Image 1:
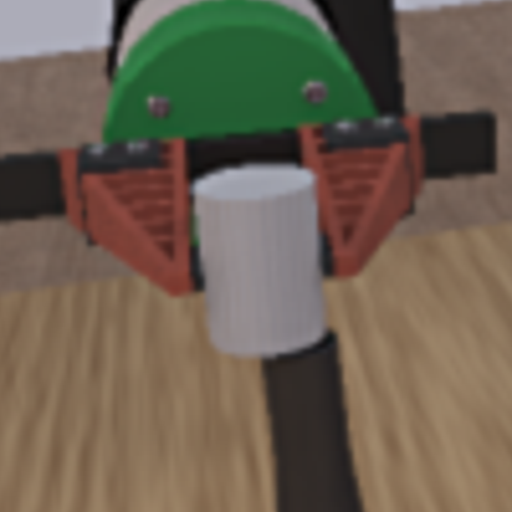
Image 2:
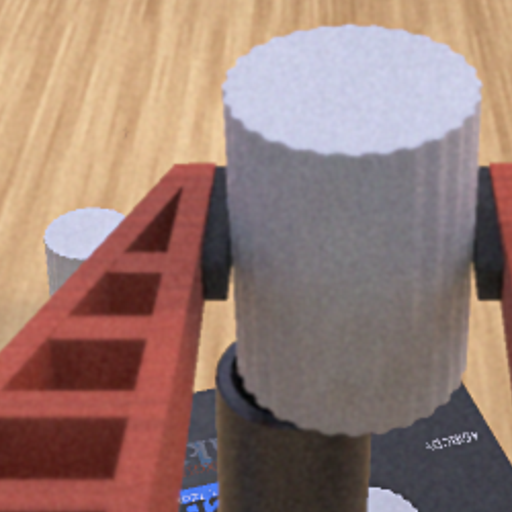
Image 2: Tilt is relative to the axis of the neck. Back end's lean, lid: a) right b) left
b

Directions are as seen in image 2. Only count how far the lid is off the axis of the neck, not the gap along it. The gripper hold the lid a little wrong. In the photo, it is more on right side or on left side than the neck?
Right side

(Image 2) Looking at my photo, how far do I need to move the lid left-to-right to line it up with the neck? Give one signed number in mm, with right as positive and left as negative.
-5.2 mm
